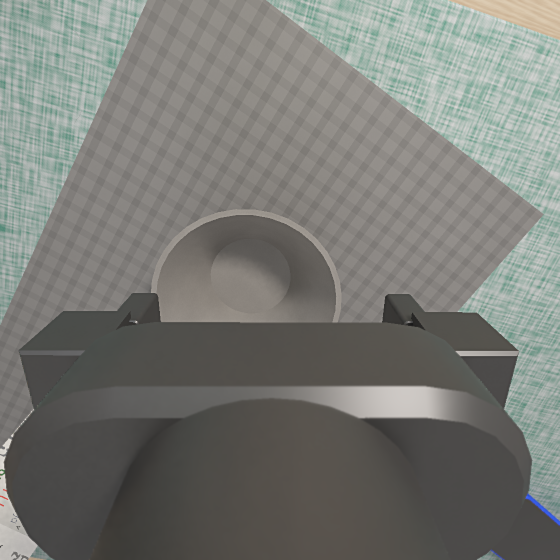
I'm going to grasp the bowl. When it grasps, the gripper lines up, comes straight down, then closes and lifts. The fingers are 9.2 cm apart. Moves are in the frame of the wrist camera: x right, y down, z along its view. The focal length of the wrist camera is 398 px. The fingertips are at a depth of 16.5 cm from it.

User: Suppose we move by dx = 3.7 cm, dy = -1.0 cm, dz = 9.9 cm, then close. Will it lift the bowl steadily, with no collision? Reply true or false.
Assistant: false
